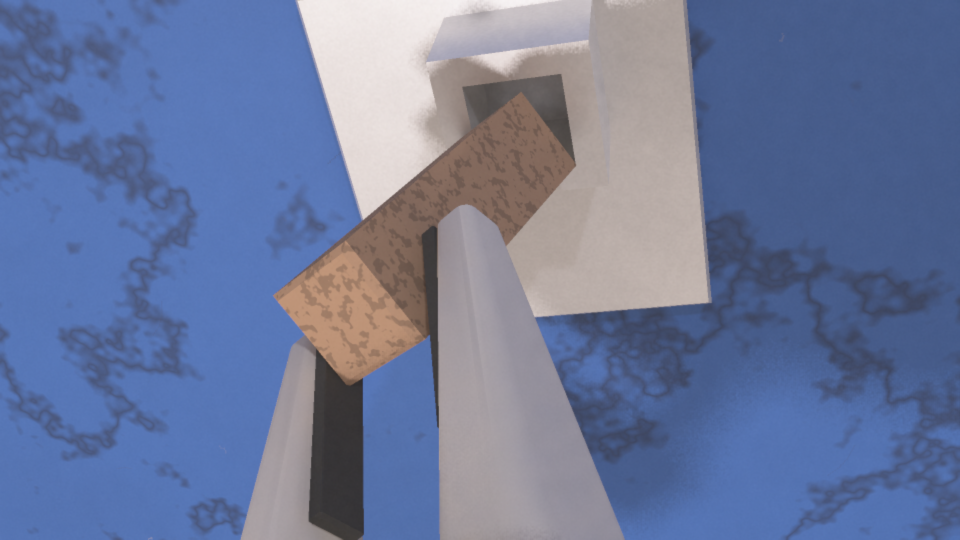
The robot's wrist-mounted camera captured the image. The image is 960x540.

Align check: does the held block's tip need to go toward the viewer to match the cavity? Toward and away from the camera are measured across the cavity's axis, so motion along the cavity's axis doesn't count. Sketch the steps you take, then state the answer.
Tip at (518, 150), cavity at (519, 125)
Gap along the axis ≈ 2.9 mm
Pushed straight in, it lands at (520, 142)
Its miss has a component of 16.5 px away from the viewer
Scale that way ≈ 5.02 px/mm
Offset = 16.5 / 5.02 = 3.3 mm
Answer: Yes
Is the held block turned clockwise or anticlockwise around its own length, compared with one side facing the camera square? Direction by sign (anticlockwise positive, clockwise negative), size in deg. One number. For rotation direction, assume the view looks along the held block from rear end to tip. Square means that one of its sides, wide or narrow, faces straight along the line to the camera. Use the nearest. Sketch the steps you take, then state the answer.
Across its tip, its midline runs from (494, 118) to (542, 181)
Square to the camera, that would run from (491, 121) to (545, 178)
So it's rolled about 7° clockwise
Answer: -7
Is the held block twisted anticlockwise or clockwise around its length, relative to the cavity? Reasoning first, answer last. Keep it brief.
Across its tip, its midline runs from (494, 118) to (542, 181)
Matched to the cavity, that would run from (513, 112) to (523, 186)
So it's rolled about 32° anticlockwise
Answer: Anticlockwise
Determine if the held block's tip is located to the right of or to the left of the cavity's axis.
Right
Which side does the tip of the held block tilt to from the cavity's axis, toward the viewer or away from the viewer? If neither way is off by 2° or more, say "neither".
Away
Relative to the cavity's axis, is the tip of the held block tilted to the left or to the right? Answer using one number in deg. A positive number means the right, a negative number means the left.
17
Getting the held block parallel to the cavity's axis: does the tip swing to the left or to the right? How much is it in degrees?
Left, 17°
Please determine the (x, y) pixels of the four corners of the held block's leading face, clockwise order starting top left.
(467, 139), (522, 97), (571, 161), (514, 200)
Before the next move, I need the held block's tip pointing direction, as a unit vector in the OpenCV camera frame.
[0.39, -0.45, 0.81]
